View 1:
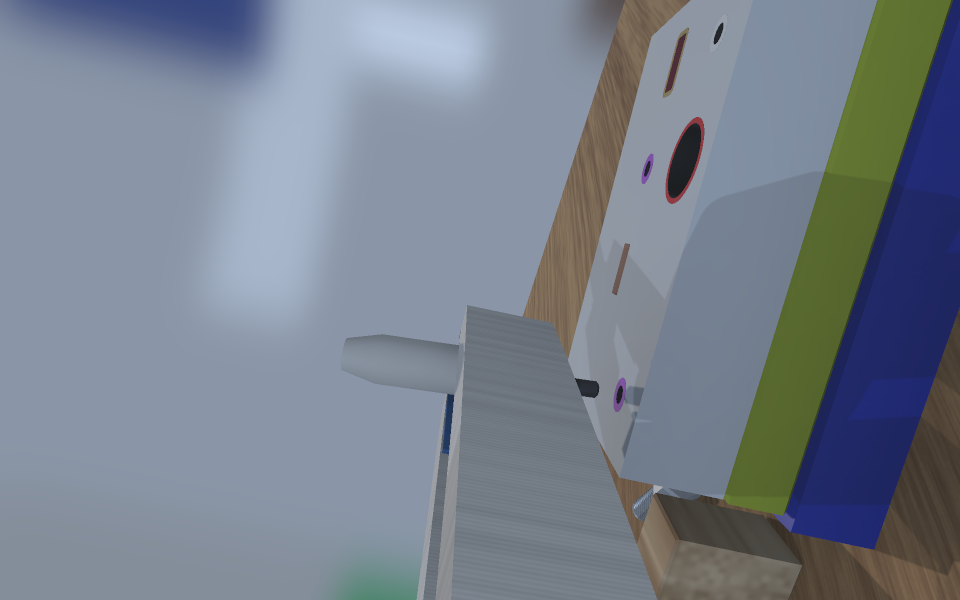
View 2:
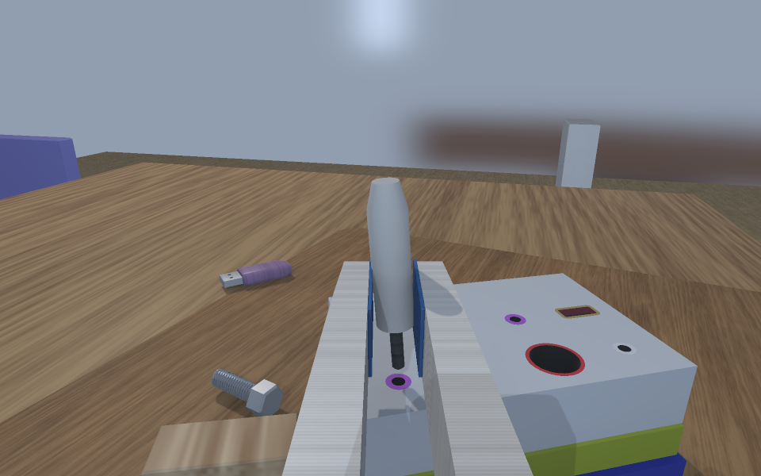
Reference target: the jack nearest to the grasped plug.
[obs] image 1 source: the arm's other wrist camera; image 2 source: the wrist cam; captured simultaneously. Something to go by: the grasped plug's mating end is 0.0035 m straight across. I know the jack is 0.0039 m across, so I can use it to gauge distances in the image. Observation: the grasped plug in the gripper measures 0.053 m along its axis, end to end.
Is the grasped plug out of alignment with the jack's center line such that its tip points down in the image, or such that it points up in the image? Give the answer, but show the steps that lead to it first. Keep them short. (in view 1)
Tip at [597, 389]
50 mm back along its center line: [358, 355]
If it were straight, that would be at [361, 338]
The difference has a component of 18.1 px down in the image
At about 4.93 px/mm, that's 18.1 / 4.93 = 3.7 mm
Its back end leans asin(3.7 / 50) = 4° that way, so its tip points up in the image
Final answer: Up

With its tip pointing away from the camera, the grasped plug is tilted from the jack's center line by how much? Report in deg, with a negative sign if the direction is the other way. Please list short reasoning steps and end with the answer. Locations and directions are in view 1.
If it were straight, the grasped plug would be seen about 75° from end-on
It's seen about 76° from end-on
Its back end leans 76 - 75 = 1° farther from the camera, so its tip points closer to the camera
Final answer: -1

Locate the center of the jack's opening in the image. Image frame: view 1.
[619, 394]

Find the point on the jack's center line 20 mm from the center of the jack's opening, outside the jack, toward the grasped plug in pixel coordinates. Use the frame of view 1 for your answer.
[526, 374]

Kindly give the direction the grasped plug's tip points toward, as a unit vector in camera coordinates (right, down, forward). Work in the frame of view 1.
[0.99, 0.15, 0.04]

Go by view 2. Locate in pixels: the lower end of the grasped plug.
[398, 366]

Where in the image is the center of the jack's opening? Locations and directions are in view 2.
[398, 381]

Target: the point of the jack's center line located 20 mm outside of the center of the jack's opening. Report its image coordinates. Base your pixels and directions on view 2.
[399, 318]

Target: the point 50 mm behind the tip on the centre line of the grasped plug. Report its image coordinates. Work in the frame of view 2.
[386, 192]

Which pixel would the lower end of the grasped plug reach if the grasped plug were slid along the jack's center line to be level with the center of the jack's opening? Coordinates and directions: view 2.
[398, 381]

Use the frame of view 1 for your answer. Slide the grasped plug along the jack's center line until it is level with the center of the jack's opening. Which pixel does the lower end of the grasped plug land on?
[619, 394]

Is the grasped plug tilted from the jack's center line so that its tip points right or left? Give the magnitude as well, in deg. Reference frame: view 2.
Right, 4°

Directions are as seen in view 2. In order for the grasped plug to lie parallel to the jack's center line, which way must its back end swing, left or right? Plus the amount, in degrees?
Right, 4°
